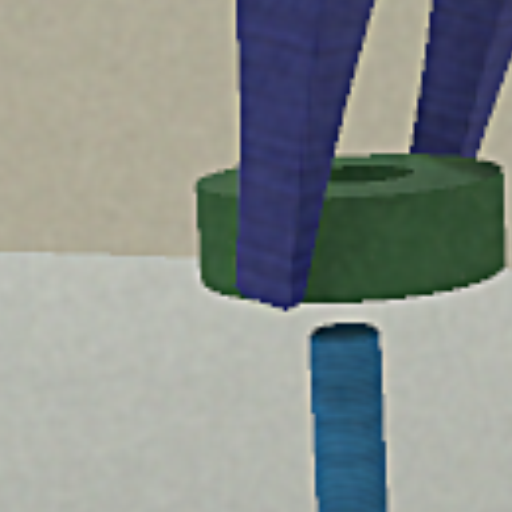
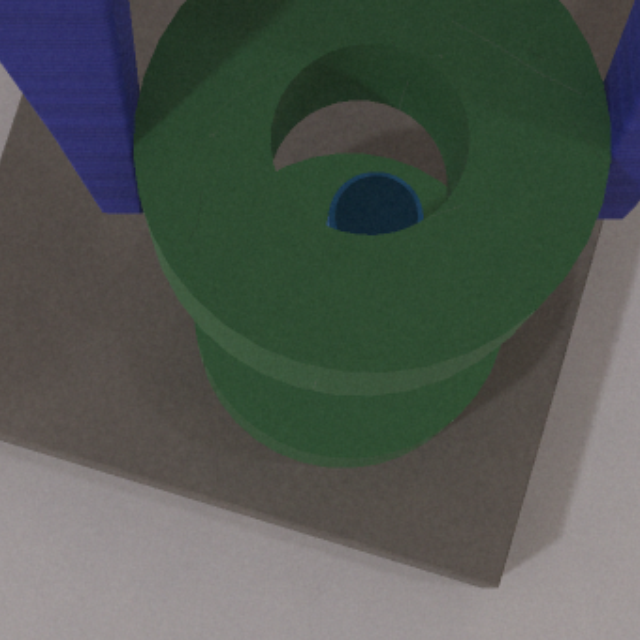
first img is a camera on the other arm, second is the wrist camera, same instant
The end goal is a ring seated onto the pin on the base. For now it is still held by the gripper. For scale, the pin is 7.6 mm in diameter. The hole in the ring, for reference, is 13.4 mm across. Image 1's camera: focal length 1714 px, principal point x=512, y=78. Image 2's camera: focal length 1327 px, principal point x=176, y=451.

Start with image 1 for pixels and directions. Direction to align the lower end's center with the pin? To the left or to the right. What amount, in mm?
left, 1.4 mm
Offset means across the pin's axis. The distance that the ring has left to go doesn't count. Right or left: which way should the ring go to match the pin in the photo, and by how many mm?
Left, 1.4 mm
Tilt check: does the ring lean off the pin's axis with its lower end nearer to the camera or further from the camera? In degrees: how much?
0°
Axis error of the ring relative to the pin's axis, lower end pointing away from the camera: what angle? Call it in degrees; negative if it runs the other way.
0
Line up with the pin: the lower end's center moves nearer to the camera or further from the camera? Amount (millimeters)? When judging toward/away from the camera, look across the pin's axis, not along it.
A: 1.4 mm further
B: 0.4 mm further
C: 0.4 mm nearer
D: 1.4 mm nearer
D
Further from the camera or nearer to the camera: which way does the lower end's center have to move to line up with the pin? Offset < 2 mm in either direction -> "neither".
neither
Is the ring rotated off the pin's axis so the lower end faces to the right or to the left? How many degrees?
0°
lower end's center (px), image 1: x=354, y=271
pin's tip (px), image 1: x=344, y=329
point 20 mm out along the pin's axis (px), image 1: x=335, y=141
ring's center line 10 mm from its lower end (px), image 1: x=350, y=178
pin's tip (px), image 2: x=376, y=215
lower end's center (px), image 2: x=357, y=186
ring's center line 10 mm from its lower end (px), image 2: x=369, y=140
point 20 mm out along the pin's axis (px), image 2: x=404, y=126
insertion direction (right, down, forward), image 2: [0.06, 0.11, 0.99]
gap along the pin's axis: 5.9 mm
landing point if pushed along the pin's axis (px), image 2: x=352, y=208
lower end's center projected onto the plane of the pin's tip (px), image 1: x=357, y=325
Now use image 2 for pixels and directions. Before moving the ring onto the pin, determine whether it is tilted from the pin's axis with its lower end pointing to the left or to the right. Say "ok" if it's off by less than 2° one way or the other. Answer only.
ok
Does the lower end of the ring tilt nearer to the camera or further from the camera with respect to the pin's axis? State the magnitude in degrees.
0°
